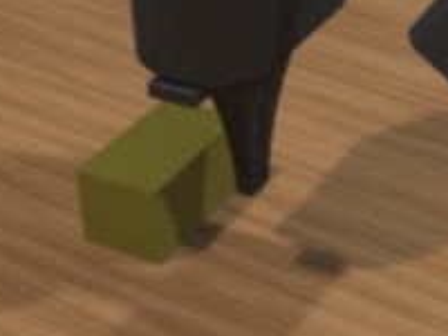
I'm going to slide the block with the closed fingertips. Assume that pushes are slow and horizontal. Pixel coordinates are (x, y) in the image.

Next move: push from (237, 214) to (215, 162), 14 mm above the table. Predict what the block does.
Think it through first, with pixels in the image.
In the image, it goes mostly up.
The center of mass is at (164, 176).
The push's line passes right of the center of mass.
Pushing up, right of the center of mass, turns it counterclockwise.
Answer: It slides, and turns counterclockwise by about 20° (seen from above).
